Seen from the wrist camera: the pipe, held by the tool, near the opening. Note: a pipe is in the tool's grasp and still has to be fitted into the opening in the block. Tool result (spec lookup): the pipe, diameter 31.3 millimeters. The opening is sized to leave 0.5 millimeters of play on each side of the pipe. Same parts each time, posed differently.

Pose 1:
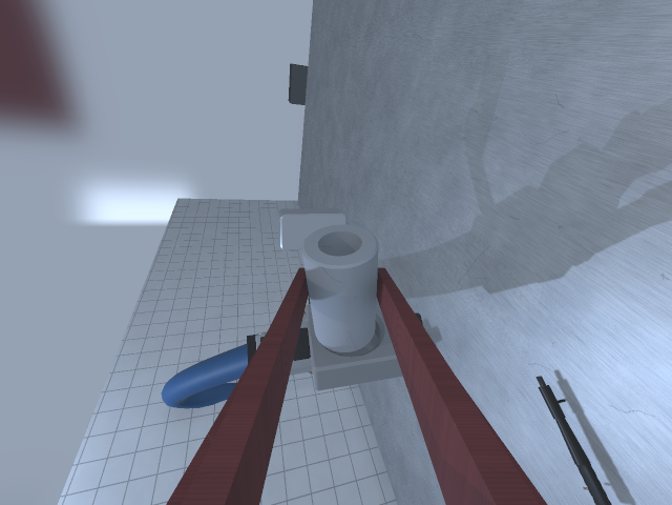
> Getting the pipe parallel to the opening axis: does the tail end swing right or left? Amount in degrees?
right, 2 deg
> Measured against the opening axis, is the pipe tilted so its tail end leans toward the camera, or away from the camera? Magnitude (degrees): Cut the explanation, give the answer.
toward, 4 deg

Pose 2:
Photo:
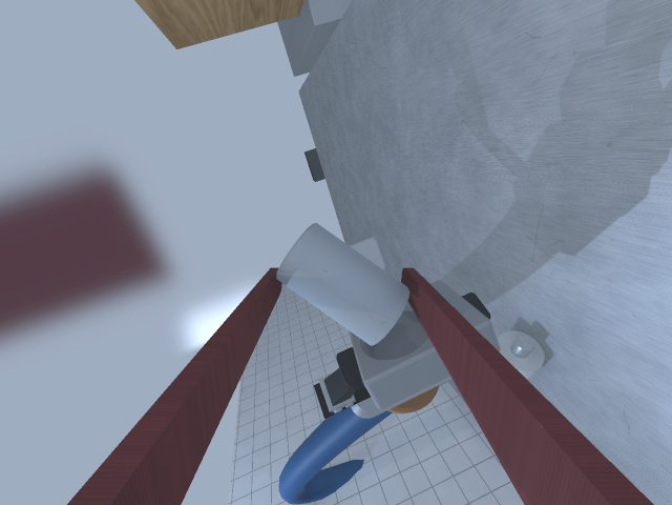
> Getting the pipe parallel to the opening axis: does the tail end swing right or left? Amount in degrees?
right, 29 deg
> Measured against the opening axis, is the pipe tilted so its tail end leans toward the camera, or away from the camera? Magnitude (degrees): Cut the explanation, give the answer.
away, 17 deg

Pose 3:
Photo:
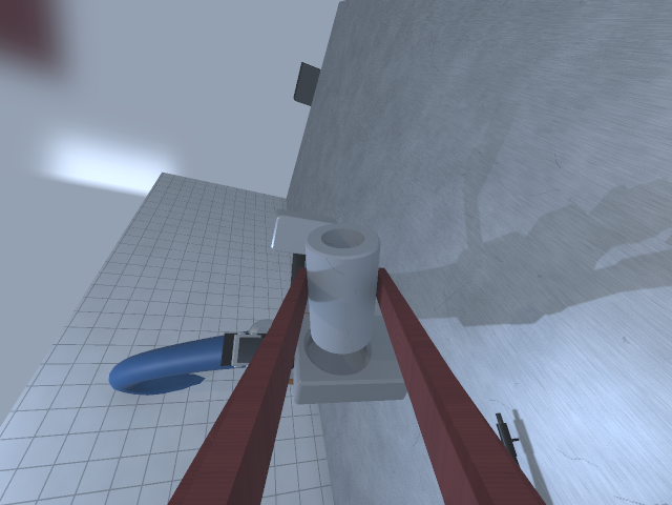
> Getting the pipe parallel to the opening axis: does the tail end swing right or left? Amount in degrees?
right, 10 deg

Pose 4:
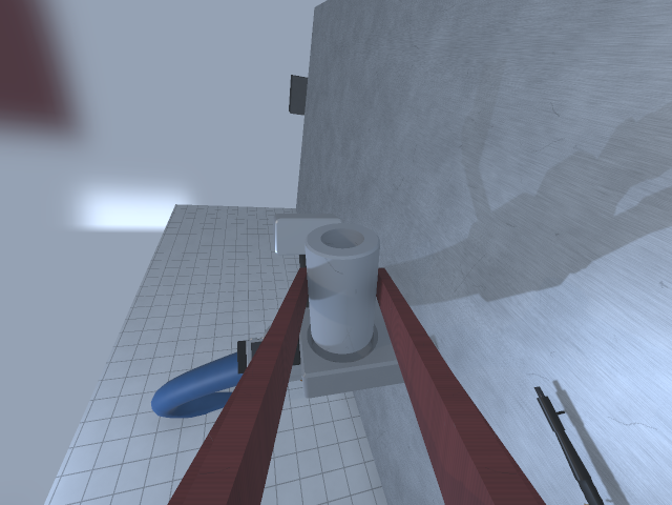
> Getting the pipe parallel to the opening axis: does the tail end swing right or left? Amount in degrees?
0 deg
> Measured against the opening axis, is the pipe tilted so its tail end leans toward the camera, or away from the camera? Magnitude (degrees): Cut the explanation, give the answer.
0 deg

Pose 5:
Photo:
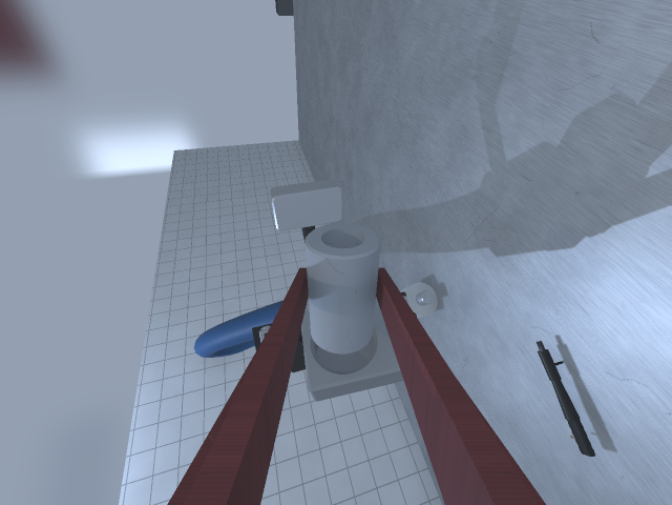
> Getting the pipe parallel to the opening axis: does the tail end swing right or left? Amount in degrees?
left, 8 deg
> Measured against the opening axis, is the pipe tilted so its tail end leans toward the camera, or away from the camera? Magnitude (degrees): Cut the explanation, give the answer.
away, 14 deg

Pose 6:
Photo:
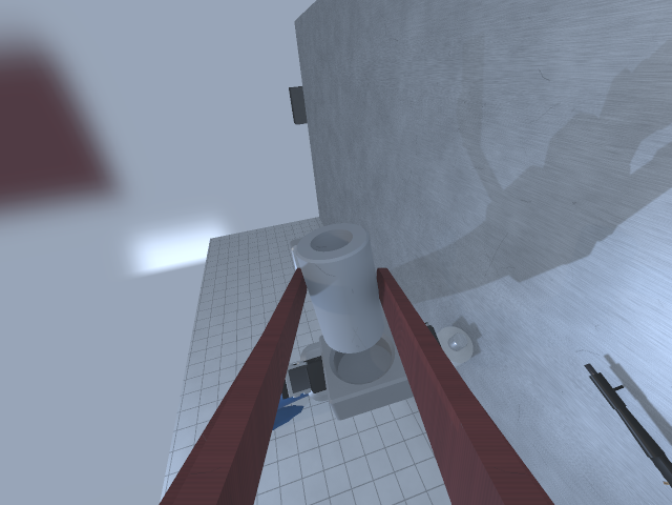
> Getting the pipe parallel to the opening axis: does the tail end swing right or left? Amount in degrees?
left, 2 deg
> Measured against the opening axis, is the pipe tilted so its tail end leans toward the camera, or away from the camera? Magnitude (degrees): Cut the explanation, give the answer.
toward, 1 deg

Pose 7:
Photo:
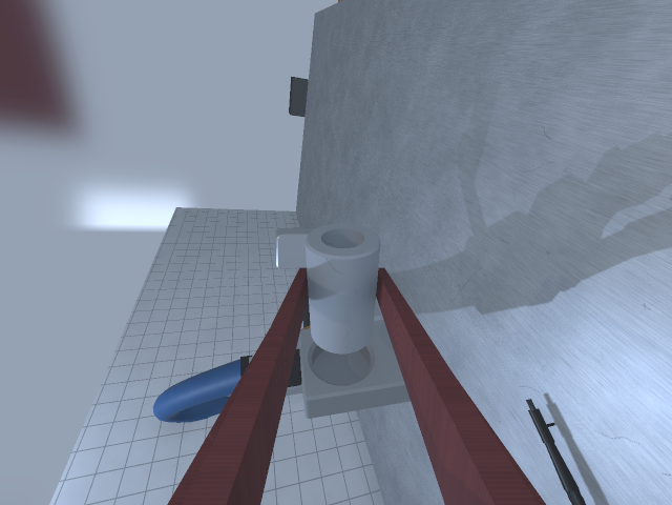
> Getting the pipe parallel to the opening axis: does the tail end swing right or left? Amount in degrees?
0 deg
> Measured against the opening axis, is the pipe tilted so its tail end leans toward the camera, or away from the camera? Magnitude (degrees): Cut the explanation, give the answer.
0 deg

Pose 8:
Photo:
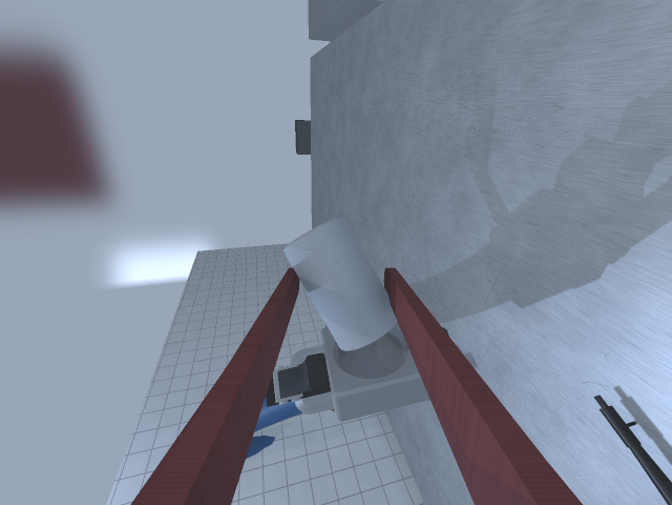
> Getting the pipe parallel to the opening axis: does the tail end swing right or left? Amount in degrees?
right, 23 deg
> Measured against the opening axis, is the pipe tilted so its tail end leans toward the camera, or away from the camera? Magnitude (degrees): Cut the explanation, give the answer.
away, 19 deg
